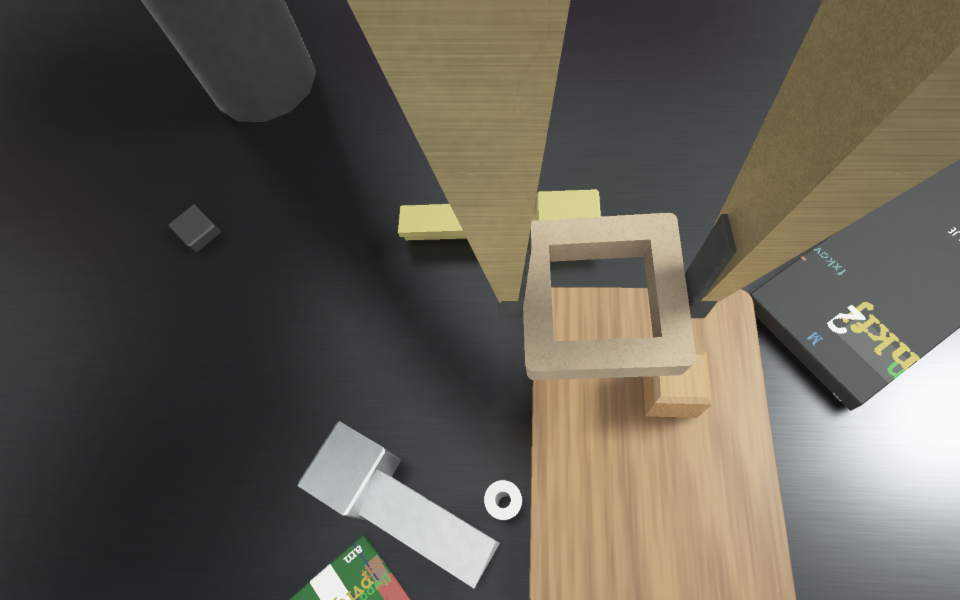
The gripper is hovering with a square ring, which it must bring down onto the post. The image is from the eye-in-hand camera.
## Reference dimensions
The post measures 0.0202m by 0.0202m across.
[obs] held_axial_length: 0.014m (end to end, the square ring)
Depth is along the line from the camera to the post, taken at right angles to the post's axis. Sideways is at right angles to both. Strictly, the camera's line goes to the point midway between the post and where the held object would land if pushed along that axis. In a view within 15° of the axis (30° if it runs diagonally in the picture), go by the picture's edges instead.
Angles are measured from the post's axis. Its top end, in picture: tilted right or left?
right
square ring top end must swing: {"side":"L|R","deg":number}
{"side":"L","deg":2}
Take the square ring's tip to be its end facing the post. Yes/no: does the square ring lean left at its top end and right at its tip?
no
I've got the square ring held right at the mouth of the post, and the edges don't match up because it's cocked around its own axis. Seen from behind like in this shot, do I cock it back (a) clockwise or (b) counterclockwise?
a
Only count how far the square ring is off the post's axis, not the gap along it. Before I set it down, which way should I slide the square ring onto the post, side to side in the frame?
Right
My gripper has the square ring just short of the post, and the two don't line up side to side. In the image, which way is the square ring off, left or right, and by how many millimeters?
Left, 35.3 mm
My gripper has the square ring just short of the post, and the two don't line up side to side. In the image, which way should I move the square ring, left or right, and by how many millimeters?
Right, 35.3 mm
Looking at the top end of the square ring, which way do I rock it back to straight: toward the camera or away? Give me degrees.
Away from the camera, 4°
